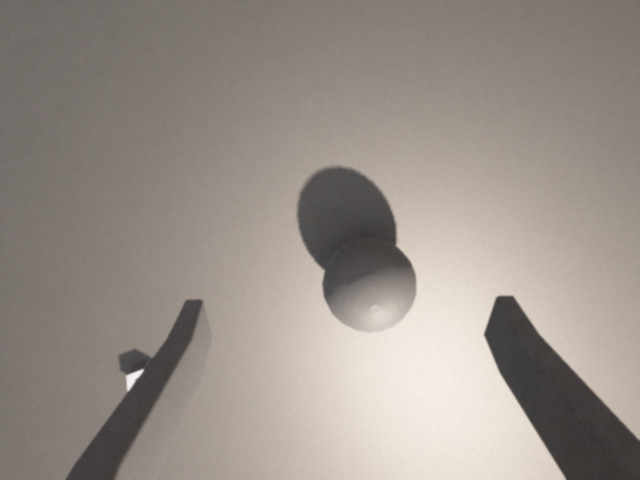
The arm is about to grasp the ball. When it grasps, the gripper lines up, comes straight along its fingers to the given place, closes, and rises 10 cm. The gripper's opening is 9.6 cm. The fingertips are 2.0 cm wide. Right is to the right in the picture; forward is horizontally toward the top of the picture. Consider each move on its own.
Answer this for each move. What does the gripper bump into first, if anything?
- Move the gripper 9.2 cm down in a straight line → Nothing
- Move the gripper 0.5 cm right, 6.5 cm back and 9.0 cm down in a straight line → Nothing
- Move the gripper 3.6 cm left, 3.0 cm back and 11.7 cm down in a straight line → The ball
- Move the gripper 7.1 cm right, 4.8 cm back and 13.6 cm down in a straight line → The ball
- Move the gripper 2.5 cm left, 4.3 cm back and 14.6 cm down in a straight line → The ball
